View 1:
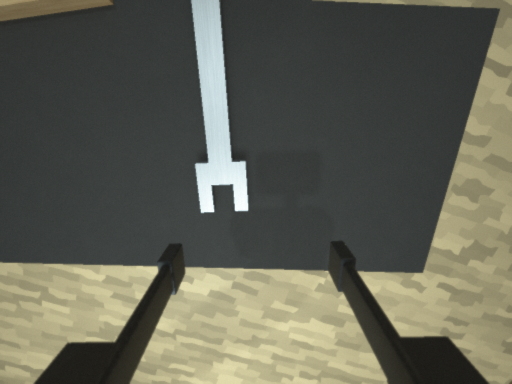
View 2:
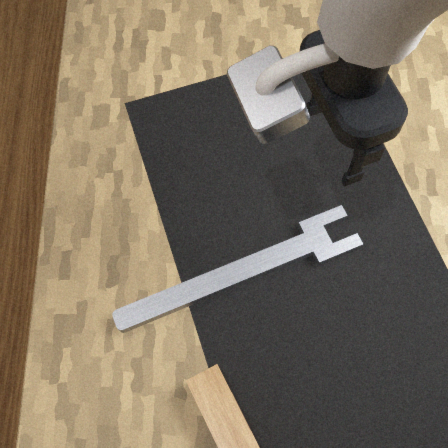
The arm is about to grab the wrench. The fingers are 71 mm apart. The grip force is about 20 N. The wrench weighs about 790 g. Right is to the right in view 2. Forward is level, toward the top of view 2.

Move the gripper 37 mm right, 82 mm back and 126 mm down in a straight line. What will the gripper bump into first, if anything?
Nothing
